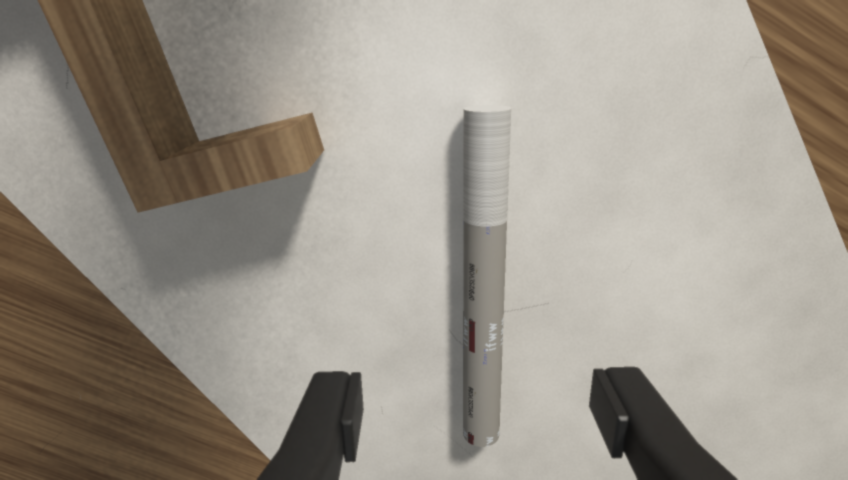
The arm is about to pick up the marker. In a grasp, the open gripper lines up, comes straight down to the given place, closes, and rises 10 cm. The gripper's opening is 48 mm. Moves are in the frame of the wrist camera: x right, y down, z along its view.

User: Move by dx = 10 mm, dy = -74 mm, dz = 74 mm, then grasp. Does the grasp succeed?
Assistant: Yes

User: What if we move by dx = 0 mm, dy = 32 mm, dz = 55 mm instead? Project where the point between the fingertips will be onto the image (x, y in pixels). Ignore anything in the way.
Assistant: (459, 439)

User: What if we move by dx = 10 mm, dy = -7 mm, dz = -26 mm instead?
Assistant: (551, 391)

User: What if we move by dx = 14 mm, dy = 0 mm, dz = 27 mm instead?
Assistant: (518, 359)
